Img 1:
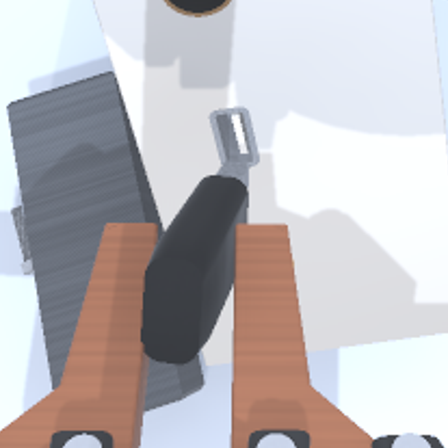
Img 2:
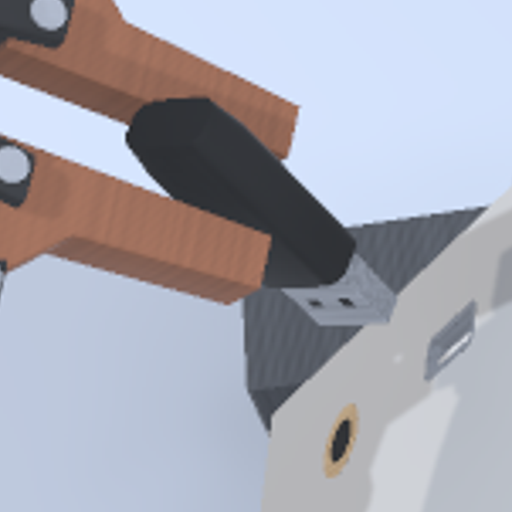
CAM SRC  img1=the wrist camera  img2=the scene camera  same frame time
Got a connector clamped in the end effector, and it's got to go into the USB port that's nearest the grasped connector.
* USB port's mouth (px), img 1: (234,138)
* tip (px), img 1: (234,197)
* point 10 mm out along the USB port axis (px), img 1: (234,180)
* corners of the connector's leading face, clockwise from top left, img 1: (224,160), (249,163), (245,233), (219,231)
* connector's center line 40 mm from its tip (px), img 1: (179,296)
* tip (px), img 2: (359,312)
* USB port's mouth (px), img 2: (450,341)
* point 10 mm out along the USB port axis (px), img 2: (384,319)
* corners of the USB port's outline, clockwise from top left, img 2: (431,344), (472,306), (469,338), (428,375)
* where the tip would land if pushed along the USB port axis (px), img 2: (449,342)
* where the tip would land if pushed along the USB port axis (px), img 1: (235,139)
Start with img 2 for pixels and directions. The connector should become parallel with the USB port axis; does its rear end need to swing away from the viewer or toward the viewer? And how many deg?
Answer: away, 23.9°
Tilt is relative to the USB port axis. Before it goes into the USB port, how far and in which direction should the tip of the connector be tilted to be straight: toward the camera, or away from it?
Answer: 23.9° toward the camera
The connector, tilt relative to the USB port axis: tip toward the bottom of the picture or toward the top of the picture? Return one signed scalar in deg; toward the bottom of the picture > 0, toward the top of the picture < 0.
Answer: 20.2
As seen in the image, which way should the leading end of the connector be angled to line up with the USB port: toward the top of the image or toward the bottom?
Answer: top
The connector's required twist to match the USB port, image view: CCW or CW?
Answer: CCW
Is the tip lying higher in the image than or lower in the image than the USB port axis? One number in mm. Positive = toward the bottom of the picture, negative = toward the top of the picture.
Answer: 0.1
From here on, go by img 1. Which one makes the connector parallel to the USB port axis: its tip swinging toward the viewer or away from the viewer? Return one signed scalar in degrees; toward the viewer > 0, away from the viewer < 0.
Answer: 29.3
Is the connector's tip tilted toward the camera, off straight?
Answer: No.
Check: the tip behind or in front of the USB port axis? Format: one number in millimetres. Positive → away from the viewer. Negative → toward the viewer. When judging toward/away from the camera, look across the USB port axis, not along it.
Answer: 0.1
